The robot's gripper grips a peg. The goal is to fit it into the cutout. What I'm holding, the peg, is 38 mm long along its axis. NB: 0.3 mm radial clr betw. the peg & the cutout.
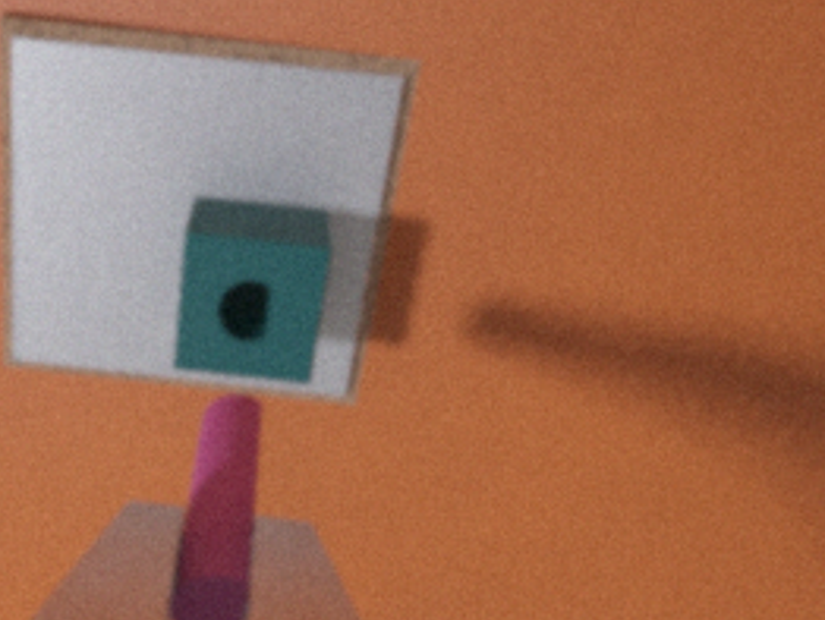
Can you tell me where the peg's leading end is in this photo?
(237, 425)

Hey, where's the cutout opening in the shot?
(249, 311)

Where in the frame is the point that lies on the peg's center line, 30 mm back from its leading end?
(222, 562)

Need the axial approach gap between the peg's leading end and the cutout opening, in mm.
31.5 mm

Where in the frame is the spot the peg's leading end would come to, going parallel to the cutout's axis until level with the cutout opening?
(245, 335)

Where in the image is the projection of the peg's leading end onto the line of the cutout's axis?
(242, 398)

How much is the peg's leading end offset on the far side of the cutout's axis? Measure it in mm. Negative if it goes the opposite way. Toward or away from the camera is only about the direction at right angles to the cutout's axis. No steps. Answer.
3.7

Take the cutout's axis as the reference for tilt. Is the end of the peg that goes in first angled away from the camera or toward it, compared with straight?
toward

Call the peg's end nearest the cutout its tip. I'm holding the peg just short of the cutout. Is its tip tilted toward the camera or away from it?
Toward the camera.

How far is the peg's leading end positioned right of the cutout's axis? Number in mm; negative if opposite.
-0.3

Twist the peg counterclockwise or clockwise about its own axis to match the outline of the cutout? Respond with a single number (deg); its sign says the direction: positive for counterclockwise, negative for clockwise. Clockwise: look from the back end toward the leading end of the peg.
3.6

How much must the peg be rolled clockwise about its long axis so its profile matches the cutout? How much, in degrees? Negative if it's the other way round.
-3.6
